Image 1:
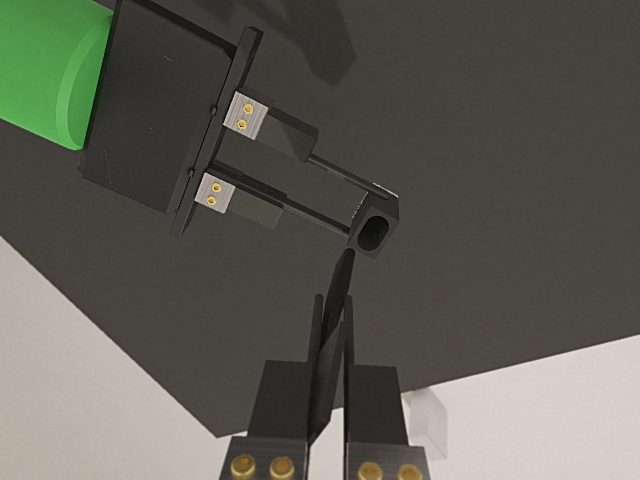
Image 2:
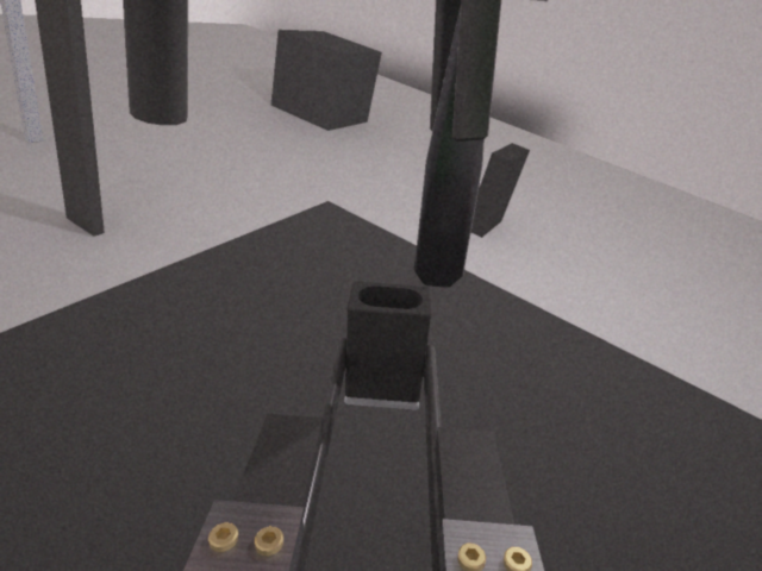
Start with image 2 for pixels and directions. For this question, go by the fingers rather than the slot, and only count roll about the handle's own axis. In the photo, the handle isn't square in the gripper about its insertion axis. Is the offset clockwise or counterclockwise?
Clockwise

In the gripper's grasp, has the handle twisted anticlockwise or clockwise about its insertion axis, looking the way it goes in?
Clockwise

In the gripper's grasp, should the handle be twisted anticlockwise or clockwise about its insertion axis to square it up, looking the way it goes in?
Anticlockwise

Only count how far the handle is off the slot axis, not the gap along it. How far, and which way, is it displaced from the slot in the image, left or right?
13.5 mm right

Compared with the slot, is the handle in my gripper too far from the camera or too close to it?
It's too close to the camera.

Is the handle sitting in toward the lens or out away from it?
in

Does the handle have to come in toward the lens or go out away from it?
out
